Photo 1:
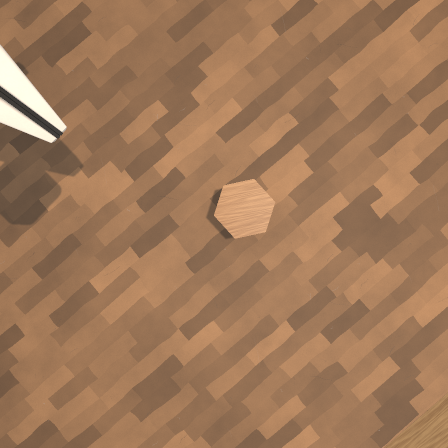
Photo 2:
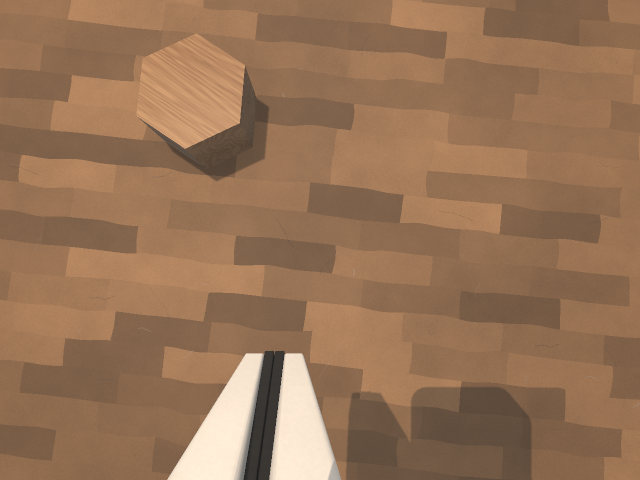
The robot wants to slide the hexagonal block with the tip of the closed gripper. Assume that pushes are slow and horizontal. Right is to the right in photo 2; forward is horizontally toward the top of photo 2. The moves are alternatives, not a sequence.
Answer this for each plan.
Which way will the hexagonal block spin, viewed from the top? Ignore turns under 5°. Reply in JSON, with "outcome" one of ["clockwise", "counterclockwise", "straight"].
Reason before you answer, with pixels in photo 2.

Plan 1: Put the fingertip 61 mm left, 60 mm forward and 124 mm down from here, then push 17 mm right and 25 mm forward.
Center of mass: (201, 106)
Path: (179, 200) to (214, 151)
Looking along the push, its line passes 17 mm right of the center of mass.
Pushing on the right turns it counterclockwise.
Answer: {"outcome": "counterclockwise"}

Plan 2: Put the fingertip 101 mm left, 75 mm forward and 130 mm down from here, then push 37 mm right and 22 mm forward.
Center of mass: (201, 106)
Path: (106, 172) to (178, 130)
The line of the push goes through the center of mass.
That leaves almost no lever to turn it.
Answer: {"outcome": "straight"}
